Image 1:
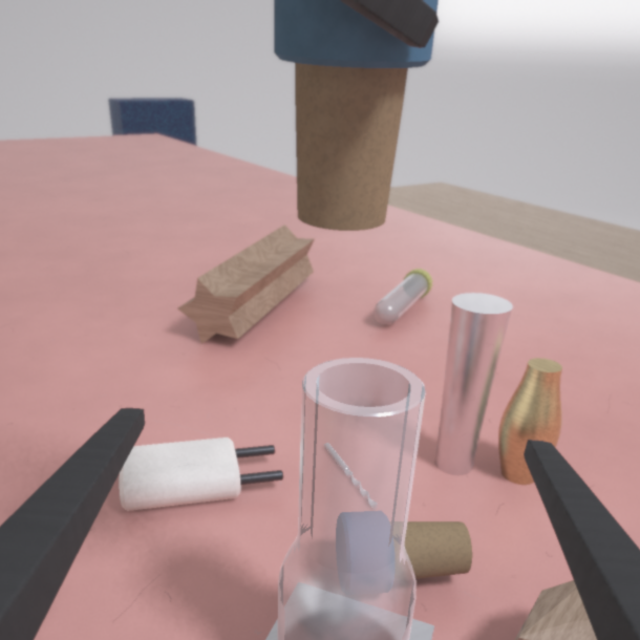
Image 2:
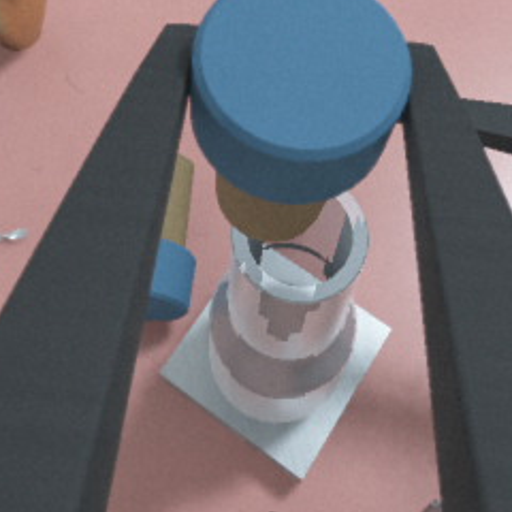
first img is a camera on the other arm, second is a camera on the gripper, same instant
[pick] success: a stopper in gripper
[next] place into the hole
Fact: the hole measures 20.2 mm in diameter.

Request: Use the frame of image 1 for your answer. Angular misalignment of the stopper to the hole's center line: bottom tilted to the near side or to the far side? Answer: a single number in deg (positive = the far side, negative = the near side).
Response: 3
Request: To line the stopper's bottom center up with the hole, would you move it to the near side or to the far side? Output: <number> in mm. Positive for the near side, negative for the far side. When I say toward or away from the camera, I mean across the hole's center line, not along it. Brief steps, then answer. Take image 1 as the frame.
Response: Image 1: bottom at (341, 217), hole at (363, 383)
Image 2: bottom at (270, 189), hole at (300, 233)
Let g be the gap along the axis, d the offset away from image 1's camera, and s the offset to the right in image 1
s ≈ -6.8 mm
In image 1 it looks 32.0 mm out along the axis: 0.89 g + 0.46 d + 0.01 s = 32.0
In image 2 it looks -5.9 mm across the axis (right is positive): -1.0 d + 0.09 s = -5.9
Solving: g = 33.3 mm, d = 5.3 mm
So: 5.3
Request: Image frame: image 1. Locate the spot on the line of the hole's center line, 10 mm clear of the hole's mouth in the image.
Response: (367, 340)
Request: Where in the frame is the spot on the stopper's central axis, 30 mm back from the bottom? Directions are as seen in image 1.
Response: (353, 39)
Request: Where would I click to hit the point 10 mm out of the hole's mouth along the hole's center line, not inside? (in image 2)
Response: (303, 214)
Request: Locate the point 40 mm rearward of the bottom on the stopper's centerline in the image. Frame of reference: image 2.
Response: (301, 63)
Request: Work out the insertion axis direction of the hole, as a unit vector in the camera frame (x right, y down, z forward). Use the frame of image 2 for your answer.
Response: [-0.03, 0.55, 0.83]
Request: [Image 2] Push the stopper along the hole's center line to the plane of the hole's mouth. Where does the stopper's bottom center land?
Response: (262, 258)
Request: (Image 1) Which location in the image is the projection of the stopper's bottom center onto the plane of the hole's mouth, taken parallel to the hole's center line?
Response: (332, 370)
